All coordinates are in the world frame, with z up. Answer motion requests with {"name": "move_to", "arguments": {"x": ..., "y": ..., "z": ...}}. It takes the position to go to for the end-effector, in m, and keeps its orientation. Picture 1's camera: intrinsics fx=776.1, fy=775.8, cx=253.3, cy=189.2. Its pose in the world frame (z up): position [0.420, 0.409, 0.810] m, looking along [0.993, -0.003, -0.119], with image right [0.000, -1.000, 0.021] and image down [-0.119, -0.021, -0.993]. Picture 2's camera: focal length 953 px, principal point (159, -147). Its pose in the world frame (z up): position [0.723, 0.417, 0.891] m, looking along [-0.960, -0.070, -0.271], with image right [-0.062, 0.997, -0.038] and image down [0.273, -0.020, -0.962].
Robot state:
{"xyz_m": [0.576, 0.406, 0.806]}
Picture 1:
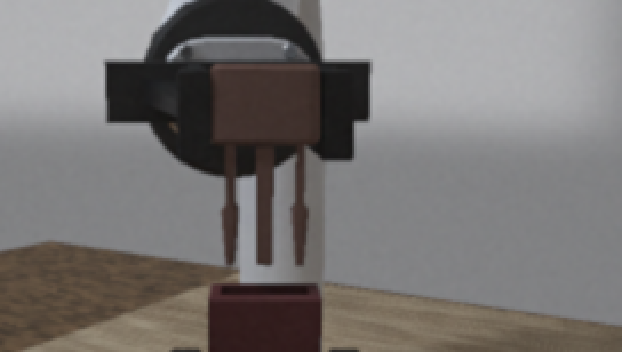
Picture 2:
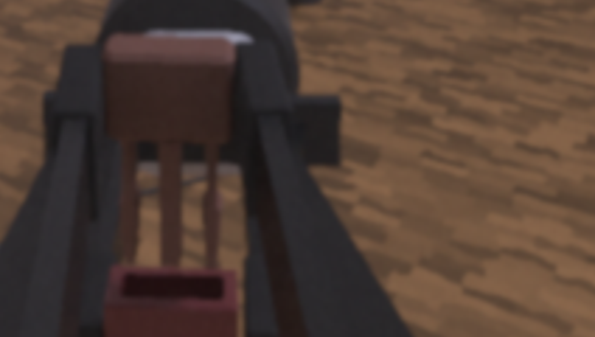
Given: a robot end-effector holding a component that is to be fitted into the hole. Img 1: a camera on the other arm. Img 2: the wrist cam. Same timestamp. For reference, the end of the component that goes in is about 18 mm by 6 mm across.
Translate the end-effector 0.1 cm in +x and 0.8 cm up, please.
{"name": "move_to", "arguments": {"x": 0.577, "y": 0.406, "z": 0.814}}
